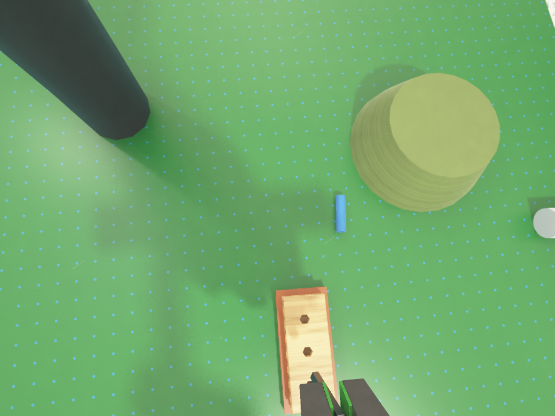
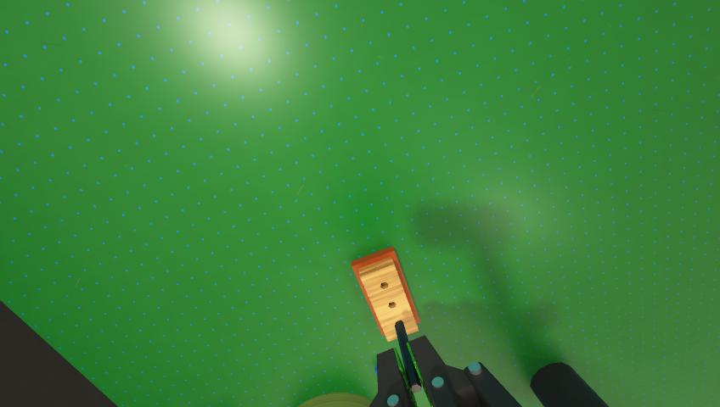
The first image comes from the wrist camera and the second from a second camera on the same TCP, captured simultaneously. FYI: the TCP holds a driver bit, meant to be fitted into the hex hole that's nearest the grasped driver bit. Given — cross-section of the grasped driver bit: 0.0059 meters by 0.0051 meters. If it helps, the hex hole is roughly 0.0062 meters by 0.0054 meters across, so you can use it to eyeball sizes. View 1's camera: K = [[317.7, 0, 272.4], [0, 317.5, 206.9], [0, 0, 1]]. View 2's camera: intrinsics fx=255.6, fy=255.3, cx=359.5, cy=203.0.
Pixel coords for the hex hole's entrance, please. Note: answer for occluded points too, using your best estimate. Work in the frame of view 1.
(307,351)

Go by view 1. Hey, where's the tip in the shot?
(315,376)

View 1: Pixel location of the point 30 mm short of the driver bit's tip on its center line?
(332,405)

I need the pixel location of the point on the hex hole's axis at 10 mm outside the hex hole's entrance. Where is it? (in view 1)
(310,356)

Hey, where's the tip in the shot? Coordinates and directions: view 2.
(399,324)

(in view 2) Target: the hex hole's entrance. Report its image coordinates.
(392,305)

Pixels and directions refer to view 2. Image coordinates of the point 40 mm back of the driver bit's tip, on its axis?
(414,383)

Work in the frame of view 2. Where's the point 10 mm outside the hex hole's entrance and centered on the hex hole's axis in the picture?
(395,314)

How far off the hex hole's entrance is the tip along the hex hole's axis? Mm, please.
24.9 mm

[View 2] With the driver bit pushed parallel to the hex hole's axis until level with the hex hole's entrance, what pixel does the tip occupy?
(390,298)

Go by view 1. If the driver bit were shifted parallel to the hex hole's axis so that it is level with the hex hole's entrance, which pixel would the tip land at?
(307,363)

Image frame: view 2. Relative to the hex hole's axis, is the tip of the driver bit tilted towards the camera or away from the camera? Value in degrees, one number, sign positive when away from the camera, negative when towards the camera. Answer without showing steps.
5.1

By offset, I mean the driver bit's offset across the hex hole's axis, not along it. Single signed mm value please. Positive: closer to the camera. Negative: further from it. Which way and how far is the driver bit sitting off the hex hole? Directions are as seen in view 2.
6.3

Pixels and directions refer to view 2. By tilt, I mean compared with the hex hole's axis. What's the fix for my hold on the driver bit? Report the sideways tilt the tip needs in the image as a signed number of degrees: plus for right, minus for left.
-2.2°

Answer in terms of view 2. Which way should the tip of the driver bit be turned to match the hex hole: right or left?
Left
